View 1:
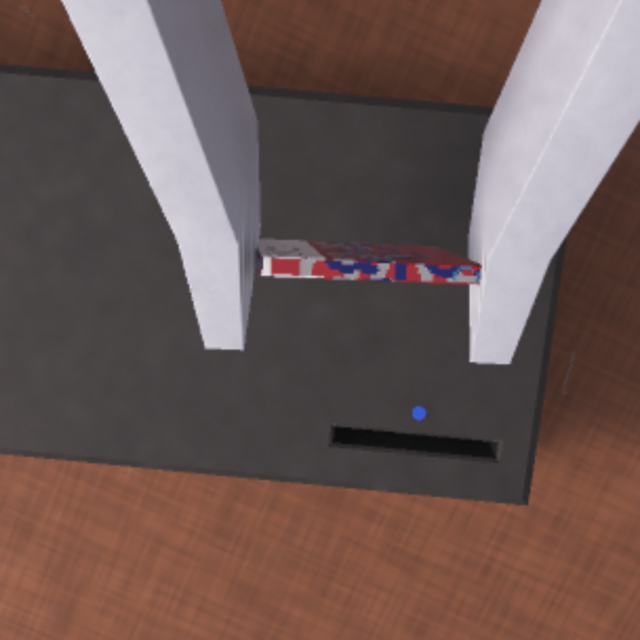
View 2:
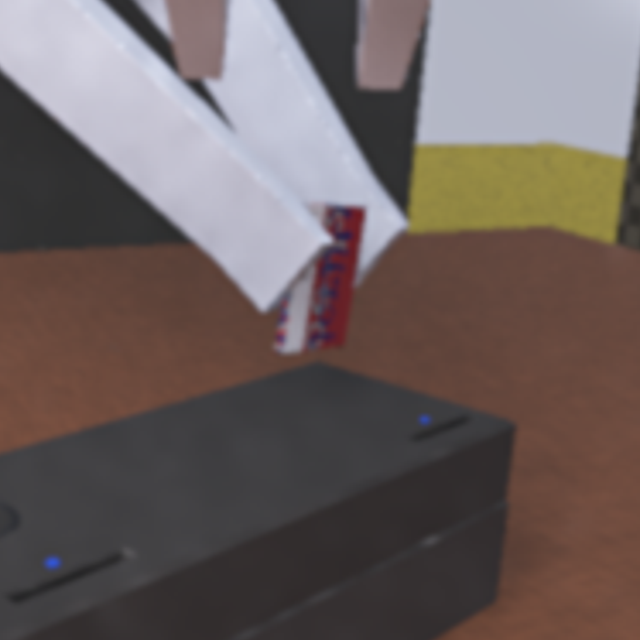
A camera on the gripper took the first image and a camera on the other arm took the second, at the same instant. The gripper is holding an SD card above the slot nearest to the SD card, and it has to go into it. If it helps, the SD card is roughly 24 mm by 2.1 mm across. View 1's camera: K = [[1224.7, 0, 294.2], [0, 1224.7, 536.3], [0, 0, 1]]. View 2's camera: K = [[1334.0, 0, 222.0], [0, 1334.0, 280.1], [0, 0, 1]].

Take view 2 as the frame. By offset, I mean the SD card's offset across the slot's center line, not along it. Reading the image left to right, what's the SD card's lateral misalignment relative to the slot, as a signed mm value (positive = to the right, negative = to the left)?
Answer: -30.1 mm

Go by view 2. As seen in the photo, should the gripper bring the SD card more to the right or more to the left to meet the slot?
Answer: It should bring it more to the right.

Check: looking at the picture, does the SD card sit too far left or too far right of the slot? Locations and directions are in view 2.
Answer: Too far left

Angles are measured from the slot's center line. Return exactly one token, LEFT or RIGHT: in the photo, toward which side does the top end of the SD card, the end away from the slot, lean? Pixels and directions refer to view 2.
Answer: RIGHT

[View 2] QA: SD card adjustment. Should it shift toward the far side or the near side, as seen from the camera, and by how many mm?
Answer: Near side, 4.0 mm

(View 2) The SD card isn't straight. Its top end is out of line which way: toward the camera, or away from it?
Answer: away

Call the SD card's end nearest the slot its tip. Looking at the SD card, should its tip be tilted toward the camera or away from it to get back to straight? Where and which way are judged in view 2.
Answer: away

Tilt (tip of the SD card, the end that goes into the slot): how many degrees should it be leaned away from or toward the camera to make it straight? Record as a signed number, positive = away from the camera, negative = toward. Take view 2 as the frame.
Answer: 6°
